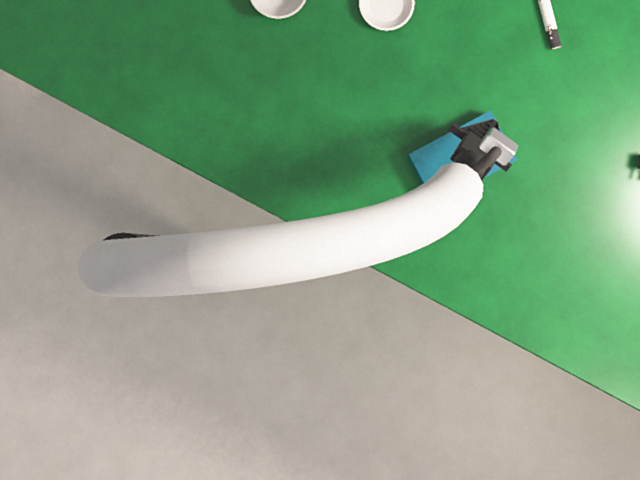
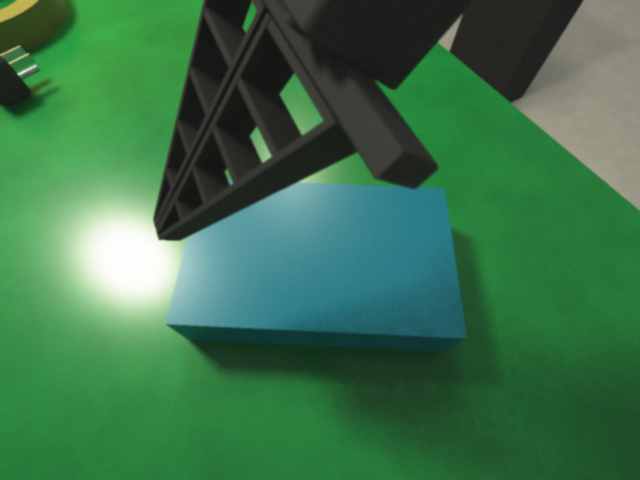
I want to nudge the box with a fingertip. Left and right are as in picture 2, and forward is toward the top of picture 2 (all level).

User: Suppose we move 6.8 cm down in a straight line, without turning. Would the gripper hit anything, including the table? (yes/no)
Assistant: yes
